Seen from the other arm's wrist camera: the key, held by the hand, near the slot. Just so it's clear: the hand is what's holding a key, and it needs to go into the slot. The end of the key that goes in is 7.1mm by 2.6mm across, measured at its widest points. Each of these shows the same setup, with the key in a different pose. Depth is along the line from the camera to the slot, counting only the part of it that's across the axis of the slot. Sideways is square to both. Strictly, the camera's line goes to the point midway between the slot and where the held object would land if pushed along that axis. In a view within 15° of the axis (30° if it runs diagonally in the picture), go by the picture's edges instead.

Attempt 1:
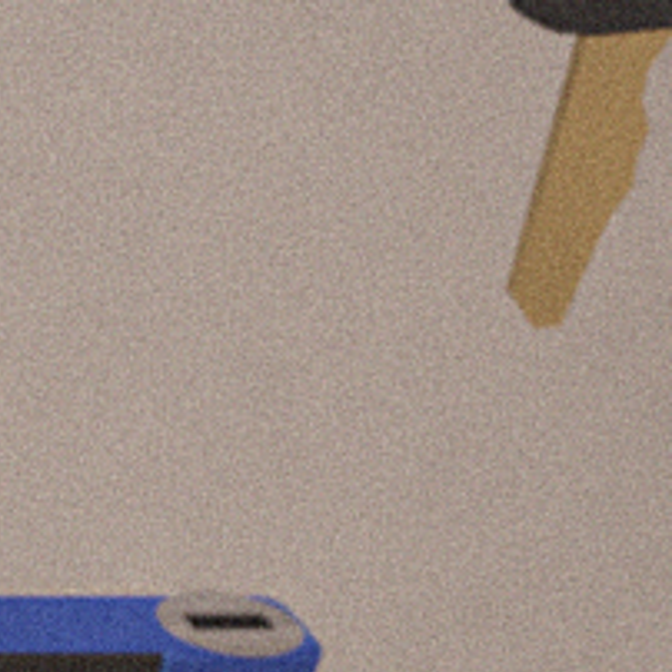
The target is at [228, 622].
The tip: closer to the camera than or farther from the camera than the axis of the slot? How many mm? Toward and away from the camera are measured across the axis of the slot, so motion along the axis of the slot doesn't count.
farther, 28 mm

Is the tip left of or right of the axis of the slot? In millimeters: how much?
right, 16 mm
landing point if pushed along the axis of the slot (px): [449, 553]

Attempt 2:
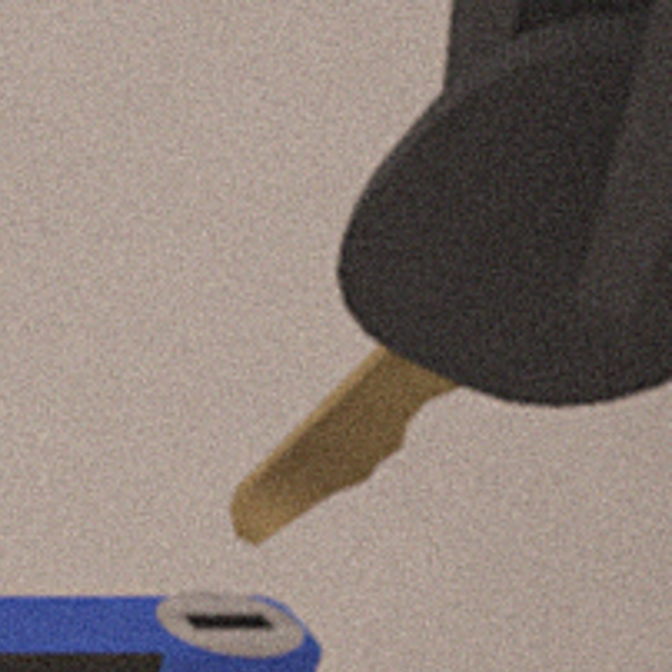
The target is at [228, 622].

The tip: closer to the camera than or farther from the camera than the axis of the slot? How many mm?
farther, 1 mm

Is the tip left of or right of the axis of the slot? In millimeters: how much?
left, 1 mm
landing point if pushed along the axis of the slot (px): [223, 615]

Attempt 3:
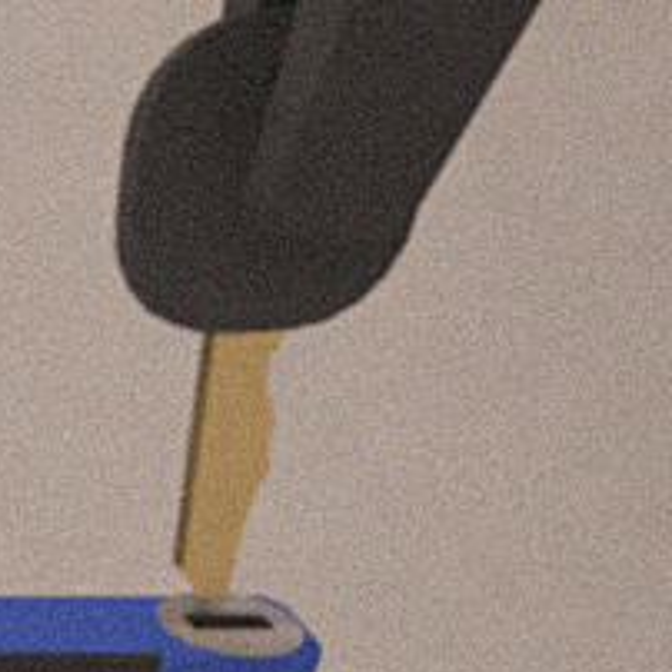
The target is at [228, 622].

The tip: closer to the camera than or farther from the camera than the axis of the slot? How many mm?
farther, 4 mm

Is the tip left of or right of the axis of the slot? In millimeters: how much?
left, 2 mm
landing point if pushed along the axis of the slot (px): [207, 599]

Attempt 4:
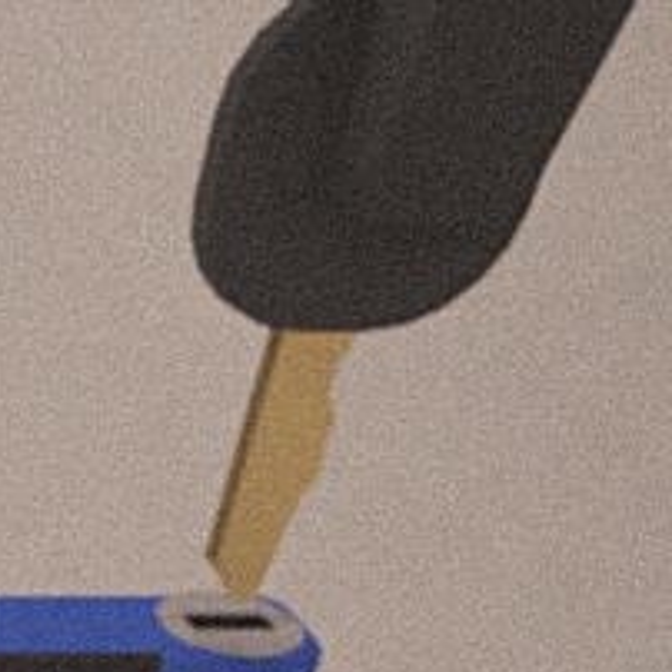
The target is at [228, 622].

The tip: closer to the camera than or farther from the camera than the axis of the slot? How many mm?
0 mm

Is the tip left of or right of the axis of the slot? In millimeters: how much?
0 mm
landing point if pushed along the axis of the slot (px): [228, 622]

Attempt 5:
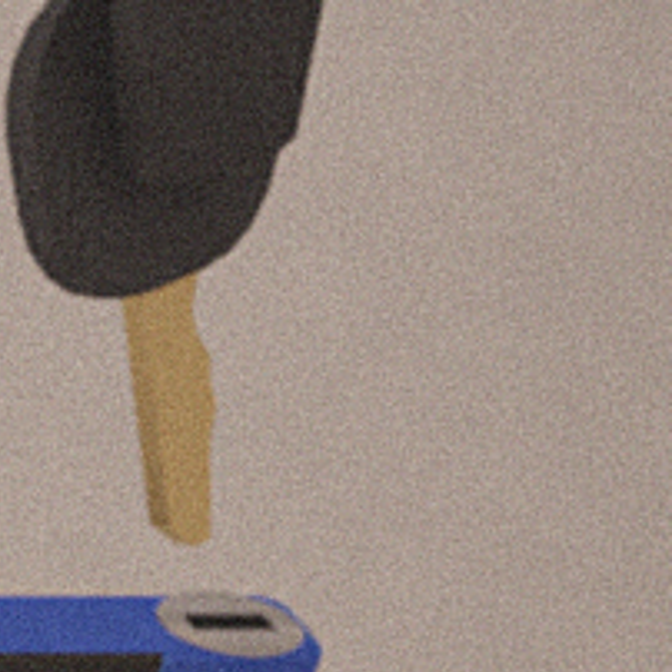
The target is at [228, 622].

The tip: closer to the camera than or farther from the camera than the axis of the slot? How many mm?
farther, 3 mm

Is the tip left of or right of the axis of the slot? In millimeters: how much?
left, 5 mm
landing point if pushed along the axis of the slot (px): [176, 596]

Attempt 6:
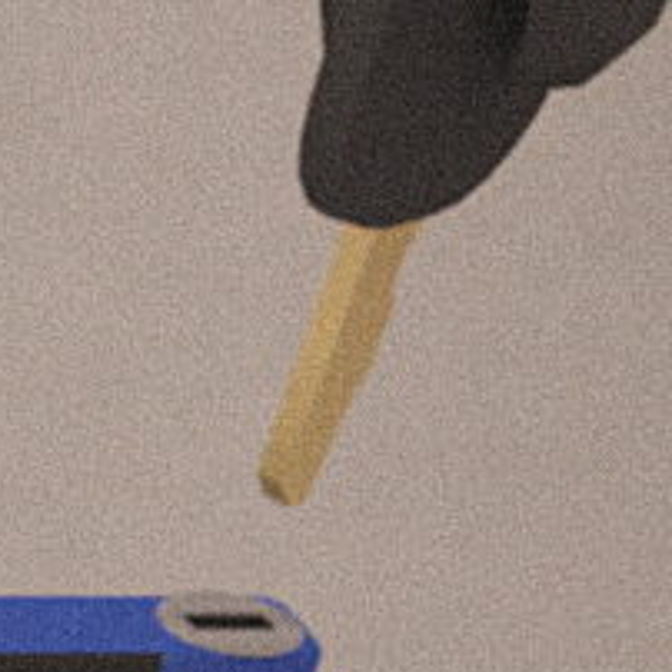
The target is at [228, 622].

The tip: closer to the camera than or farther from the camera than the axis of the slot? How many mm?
farther, 1 mm

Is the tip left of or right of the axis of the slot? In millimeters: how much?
right, 1 mm
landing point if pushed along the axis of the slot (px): [245, 622]

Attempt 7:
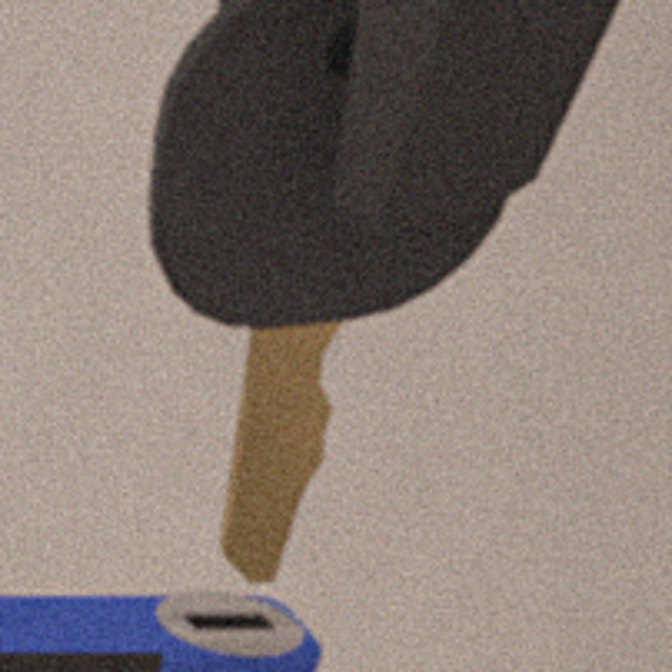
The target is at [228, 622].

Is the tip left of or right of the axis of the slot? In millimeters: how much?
right, 1 mm
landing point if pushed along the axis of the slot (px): [243, 622]

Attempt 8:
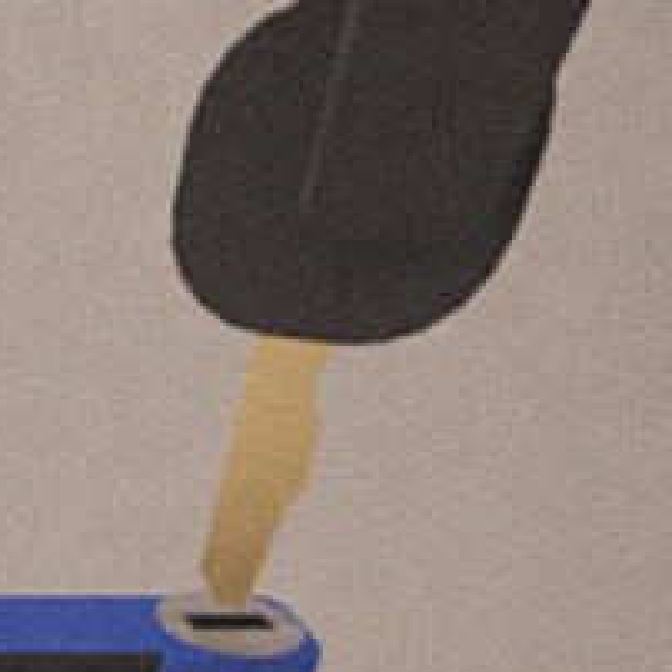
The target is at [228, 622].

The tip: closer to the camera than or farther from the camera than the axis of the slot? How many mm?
0 mm

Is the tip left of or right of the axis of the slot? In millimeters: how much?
0 mm
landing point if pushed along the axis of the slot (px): [228, 621]
